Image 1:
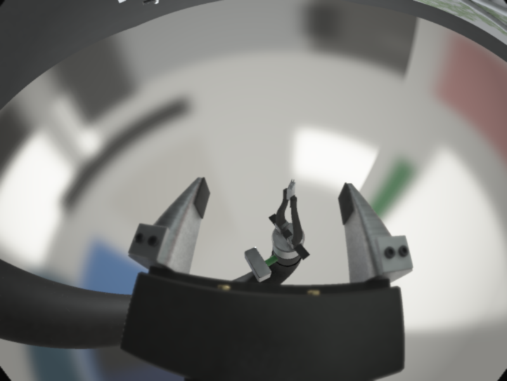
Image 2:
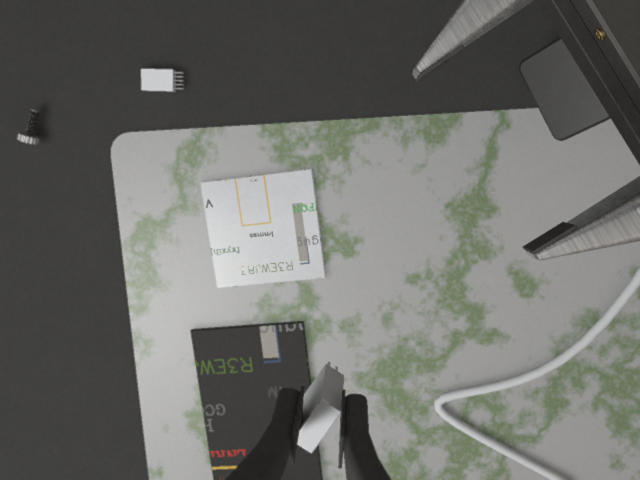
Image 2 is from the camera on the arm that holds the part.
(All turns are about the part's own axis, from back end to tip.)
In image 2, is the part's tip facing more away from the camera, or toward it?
Away
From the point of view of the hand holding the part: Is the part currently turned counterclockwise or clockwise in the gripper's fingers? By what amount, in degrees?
29.6 degrees clockwise
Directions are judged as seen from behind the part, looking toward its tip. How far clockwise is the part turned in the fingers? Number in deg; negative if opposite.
+29.6
